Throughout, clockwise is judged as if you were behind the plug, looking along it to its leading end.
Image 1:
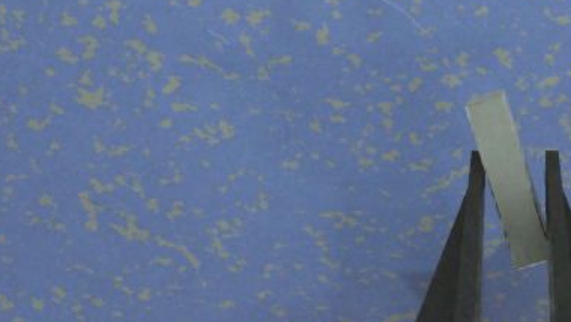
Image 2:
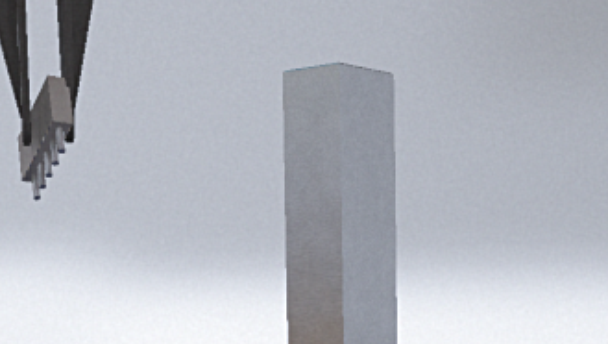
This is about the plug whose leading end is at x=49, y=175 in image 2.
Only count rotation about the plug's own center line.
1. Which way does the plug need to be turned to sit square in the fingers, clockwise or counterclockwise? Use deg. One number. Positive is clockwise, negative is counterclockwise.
18
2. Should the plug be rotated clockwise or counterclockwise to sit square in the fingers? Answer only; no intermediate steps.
Clockwise
